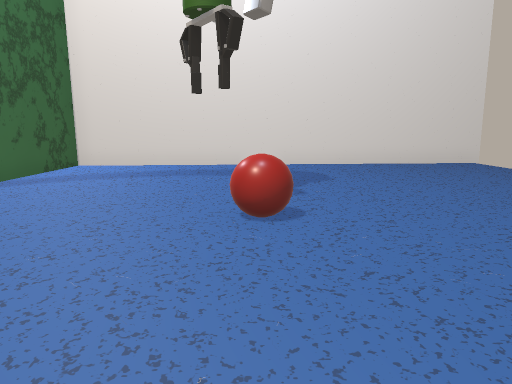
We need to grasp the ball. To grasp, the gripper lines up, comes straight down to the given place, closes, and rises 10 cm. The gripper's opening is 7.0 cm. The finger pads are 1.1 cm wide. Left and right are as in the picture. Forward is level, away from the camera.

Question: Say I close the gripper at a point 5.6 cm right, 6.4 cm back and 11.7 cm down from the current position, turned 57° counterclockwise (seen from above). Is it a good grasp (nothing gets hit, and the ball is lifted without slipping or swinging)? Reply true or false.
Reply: false
